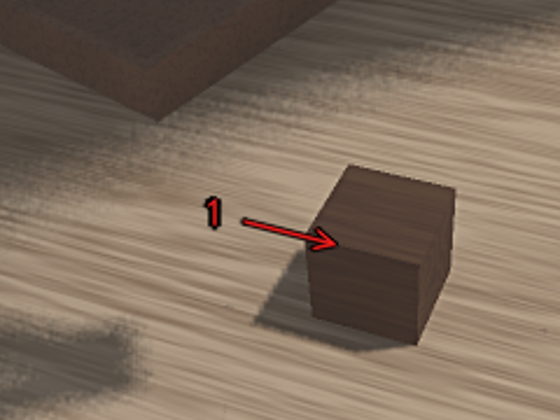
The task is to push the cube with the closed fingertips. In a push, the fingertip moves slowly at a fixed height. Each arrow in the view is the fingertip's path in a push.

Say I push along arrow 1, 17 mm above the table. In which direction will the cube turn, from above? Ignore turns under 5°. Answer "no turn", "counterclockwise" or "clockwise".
counterclockwise
